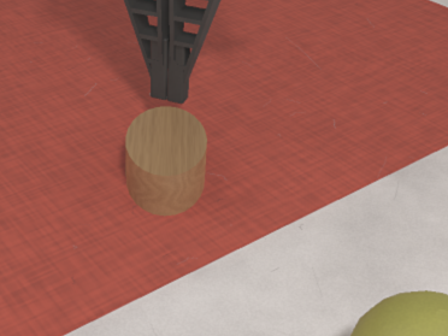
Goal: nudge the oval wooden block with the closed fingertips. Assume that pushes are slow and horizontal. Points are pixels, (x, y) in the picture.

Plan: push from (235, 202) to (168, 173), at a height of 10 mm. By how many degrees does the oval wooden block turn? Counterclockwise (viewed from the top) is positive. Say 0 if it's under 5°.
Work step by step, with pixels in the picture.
In the picture, it goes mostly left.
The center of mass is at (165, 158).
The push's line passes below the center of mass.
Pushing left, below the center of mass, turns it clockwise.
Answer: -23
